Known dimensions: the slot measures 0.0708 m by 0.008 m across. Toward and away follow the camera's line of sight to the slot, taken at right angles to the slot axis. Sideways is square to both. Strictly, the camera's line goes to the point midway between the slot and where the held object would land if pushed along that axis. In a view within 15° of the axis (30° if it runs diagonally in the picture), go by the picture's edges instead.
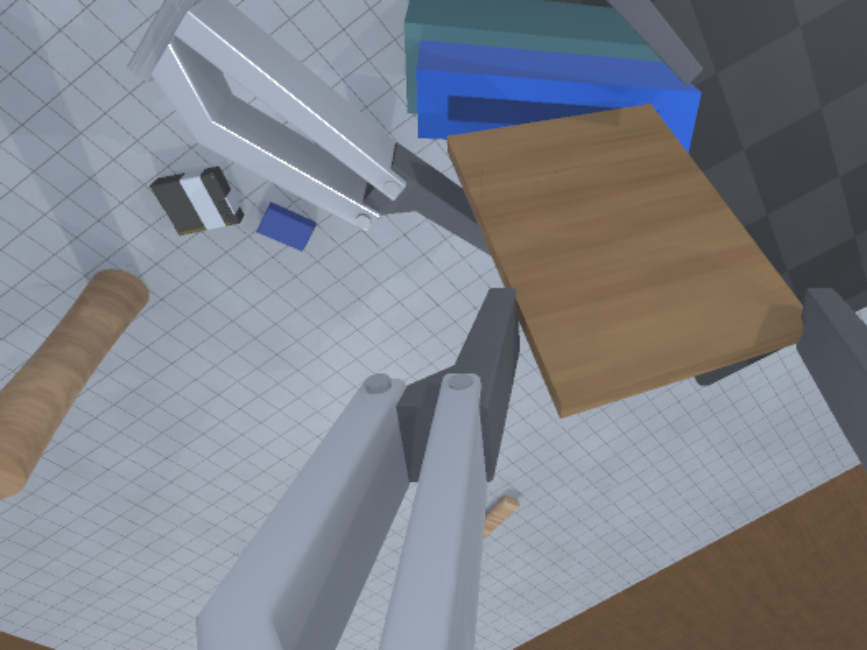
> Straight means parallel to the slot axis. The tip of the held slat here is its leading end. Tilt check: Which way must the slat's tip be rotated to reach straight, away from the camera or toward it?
The tip must be rotated 22° away from the camera.

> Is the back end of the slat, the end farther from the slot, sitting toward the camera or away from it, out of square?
Away from it

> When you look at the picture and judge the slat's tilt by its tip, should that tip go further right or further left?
The tip should go further right.

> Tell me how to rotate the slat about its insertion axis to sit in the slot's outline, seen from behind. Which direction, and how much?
Clockwise, 7 degrees

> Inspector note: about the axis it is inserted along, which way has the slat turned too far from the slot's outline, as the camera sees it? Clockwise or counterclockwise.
counterclockwise

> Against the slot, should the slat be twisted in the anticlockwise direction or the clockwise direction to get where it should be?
clockwise

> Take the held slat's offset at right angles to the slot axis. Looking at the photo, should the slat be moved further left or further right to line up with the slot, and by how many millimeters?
Further right, 2.5 mm
